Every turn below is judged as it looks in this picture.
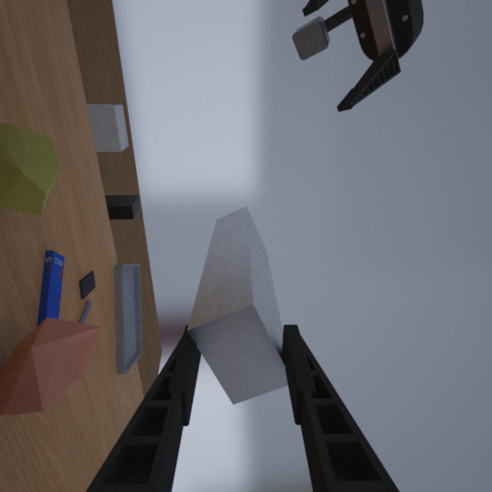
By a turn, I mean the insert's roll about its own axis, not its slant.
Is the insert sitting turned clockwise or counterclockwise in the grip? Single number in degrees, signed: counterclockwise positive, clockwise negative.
+24.4
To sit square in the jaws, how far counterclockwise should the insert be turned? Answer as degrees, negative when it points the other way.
-24.4
